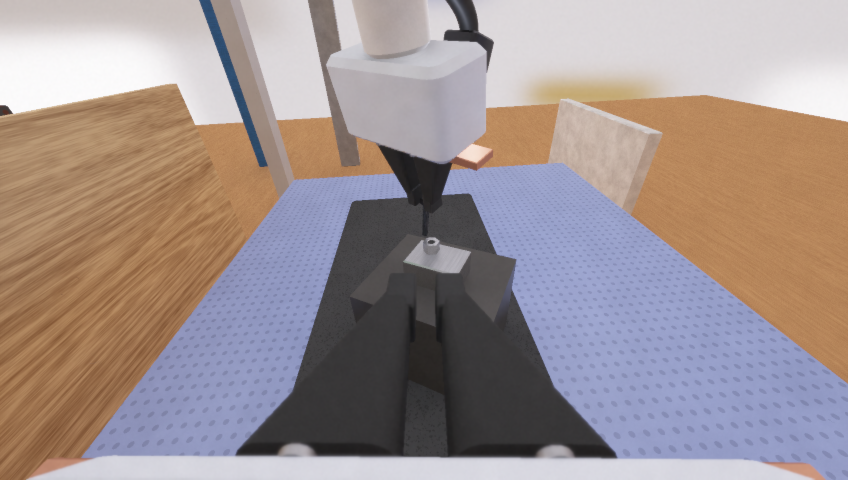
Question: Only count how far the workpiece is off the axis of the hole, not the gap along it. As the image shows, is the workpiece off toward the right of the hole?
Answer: No
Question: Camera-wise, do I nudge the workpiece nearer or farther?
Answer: nearer
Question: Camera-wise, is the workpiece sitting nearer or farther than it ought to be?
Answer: farther
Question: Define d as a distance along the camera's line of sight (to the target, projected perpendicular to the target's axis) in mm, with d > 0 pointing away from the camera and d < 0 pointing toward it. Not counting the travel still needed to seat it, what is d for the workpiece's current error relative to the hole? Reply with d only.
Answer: 7.9
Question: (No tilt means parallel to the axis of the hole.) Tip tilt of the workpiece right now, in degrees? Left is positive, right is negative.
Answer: +4°
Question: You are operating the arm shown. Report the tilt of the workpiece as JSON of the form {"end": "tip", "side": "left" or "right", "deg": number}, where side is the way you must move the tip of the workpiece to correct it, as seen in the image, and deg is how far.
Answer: {"end": "tip", "side": "right", "deg": 4}
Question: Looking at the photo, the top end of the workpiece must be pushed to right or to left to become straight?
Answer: left
